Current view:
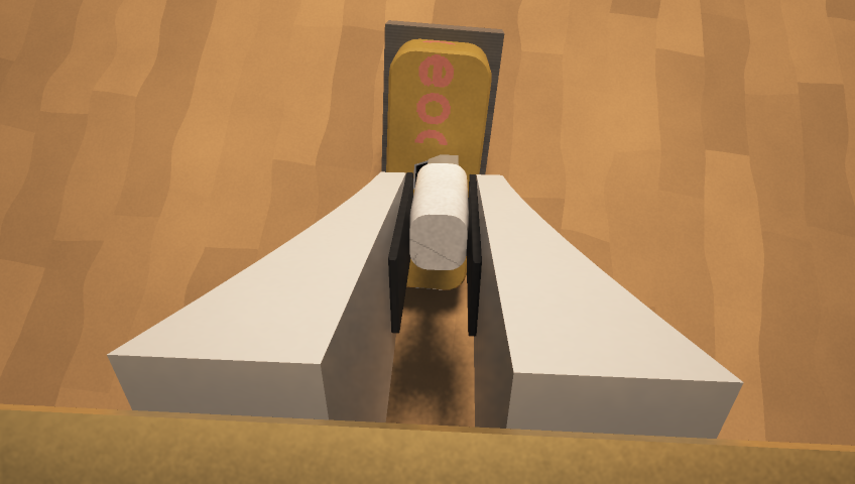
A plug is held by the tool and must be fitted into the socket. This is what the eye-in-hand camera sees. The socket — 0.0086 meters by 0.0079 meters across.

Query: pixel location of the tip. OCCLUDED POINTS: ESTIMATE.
(443, 170)
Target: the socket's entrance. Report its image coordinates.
(431, 178)
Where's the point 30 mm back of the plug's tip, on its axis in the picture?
(439, 223)
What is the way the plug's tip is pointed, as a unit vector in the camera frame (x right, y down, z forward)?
[0.05, -0.47, 0.88]
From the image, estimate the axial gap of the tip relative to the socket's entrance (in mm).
2 mm
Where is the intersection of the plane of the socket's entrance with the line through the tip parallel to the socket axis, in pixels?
(443, 167)
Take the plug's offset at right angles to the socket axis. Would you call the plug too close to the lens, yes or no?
Yes
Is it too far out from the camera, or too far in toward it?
Too far in toward the camera, 3 mm.
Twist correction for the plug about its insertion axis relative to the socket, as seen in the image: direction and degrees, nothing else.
clockwise 4°
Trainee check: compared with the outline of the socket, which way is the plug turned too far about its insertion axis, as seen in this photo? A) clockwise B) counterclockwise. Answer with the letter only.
B
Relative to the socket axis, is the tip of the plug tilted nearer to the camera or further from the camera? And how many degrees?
further, 2°
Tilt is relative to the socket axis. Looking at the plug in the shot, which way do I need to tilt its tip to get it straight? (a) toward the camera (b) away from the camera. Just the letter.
a
